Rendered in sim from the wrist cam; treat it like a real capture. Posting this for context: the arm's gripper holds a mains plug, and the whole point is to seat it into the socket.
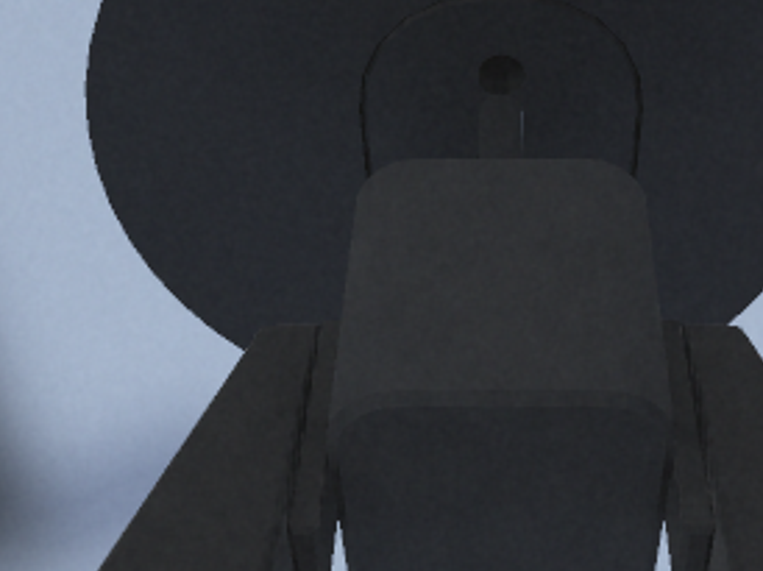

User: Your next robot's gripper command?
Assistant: It's lined up and straight, so guide it straight in.
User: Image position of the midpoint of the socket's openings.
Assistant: (501, 151)
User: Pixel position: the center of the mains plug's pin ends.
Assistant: (501, 185)
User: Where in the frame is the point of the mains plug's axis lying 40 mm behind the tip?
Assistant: (501, 482)
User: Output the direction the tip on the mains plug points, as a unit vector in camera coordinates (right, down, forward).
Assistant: [0.00, -0.74, 0.68]
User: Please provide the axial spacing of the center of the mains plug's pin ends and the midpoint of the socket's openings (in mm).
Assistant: 6.0 mm
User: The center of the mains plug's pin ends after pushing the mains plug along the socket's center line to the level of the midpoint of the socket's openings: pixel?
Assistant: (501, 151)
